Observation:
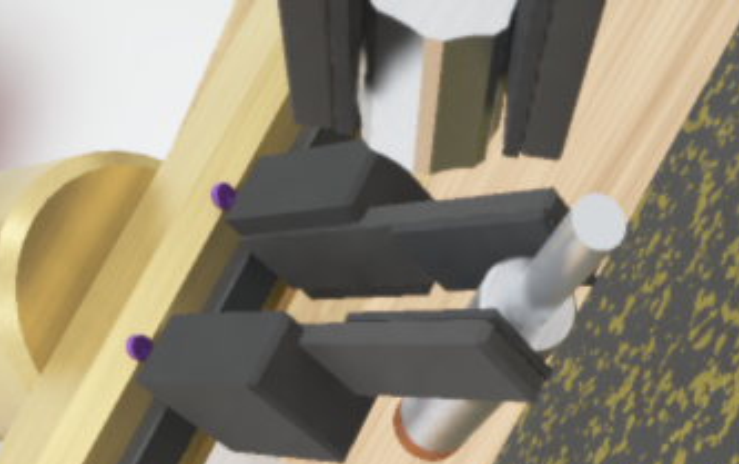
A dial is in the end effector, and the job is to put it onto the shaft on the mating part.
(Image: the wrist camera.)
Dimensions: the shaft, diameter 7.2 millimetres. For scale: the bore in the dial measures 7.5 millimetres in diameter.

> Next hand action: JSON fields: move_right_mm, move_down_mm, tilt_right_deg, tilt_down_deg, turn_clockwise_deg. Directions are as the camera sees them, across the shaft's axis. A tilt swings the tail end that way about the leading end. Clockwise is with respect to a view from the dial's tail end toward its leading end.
{"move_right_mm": 24.7, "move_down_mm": 1.7, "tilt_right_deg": 6, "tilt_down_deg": 19, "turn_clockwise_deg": 0}
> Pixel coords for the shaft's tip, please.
(599, 221)
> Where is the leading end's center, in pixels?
(427, 122)
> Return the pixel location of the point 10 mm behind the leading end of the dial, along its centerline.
(436, 42)
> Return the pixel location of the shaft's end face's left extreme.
(571, 218)
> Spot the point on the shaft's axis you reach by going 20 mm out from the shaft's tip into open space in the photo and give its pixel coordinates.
(660, 147)
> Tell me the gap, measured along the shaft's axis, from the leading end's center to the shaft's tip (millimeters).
14
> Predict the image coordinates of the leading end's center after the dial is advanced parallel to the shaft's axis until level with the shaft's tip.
(403, 180)
